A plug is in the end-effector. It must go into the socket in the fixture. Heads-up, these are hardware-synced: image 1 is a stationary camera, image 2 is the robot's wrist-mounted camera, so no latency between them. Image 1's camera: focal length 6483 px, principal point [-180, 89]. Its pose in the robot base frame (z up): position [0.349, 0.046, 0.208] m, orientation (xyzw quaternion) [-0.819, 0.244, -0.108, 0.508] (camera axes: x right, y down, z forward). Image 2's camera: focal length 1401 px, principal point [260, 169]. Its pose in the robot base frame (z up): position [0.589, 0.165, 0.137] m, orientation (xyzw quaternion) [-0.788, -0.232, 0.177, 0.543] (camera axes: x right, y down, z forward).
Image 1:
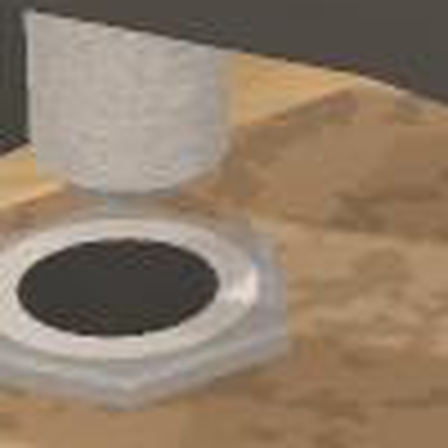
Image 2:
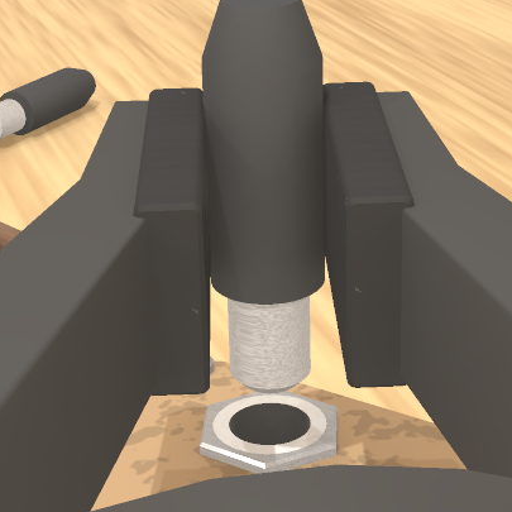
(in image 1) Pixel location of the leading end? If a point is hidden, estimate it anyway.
[130, 168]

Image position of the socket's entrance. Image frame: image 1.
[117, 287]

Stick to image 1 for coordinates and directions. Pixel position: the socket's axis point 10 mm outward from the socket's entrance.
[107, 116]

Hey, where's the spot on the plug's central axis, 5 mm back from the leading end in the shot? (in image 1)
[127, 82]

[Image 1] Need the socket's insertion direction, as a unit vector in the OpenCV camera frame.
[0.07, 0.89, 0.46]

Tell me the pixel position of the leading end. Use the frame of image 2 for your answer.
[270, 379]

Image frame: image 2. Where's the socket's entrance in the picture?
[269, 423]

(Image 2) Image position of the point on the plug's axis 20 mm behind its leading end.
[266, 233]

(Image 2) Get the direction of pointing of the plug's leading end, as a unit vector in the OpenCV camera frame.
[0.03, 0.93, 0.37]

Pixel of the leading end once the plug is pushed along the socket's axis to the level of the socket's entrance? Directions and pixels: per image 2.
[272, 427]

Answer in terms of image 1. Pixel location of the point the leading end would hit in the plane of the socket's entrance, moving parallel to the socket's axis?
[137, 288]

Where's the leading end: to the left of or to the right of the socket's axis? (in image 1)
Right

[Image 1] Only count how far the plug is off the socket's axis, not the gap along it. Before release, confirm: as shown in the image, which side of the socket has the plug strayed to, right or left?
Right
